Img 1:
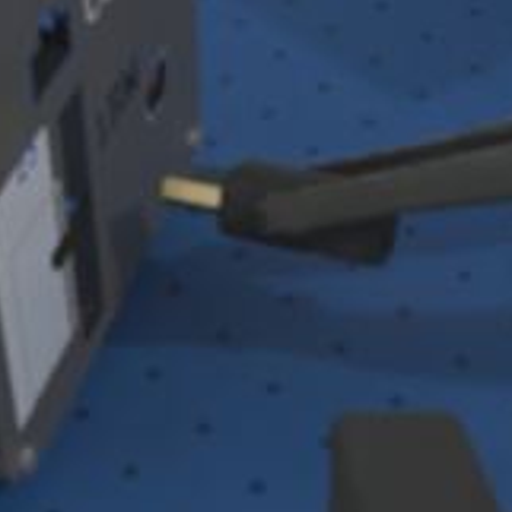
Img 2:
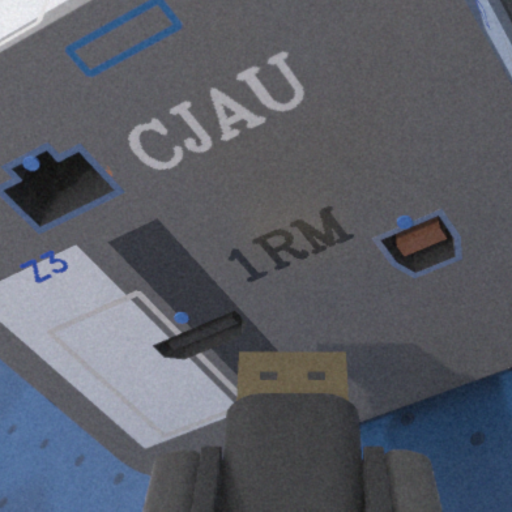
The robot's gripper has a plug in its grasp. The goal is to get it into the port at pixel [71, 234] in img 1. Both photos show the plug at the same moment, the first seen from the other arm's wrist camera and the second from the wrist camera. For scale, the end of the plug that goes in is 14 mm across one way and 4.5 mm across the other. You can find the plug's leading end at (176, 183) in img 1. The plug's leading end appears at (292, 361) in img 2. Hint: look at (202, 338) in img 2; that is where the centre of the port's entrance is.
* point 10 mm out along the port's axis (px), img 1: (136, 248)
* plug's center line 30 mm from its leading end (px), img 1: (372, 224)
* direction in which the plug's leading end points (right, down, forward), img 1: [-0.94, -0.17, 0.31]
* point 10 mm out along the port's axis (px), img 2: (197, 393)
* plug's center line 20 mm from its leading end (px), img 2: (292, 495)
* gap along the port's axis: 11 mm
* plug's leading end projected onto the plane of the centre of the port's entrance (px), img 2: (292, 302)
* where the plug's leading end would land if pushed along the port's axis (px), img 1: (109, 170)

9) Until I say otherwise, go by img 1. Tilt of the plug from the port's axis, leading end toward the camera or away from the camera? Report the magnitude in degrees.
0.0°

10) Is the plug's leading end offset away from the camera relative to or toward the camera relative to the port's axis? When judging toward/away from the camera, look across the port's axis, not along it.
away

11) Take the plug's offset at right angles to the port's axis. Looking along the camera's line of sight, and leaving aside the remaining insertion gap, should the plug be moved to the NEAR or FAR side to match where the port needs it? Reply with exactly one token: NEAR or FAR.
NEAR

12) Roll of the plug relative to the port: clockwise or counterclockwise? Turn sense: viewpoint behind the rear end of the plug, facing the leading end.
clockwise
